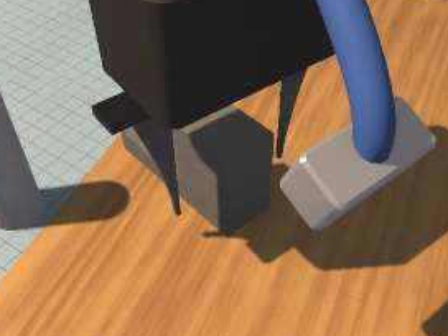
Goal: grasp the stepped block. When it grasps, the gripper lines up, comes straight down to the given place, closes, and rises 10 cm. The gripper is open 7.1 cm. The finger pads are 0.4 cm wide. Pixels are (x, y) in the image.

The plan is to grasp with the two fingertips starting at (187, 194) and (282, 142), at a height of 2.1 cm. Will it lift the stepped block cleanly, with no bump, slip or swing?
Yes.
